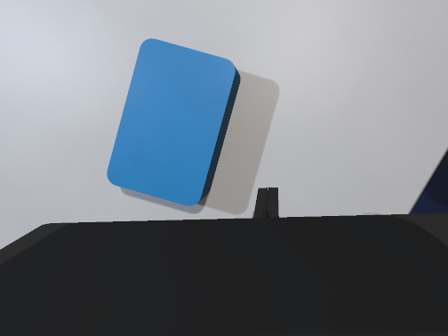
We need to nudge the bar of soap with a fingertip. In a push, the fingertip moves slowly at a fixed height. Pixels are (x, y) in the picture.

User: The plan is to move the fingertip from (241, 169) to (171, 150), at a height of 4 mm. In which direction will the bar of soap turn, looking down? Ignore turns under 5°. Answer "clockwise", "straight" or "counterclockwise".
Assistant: clockwise
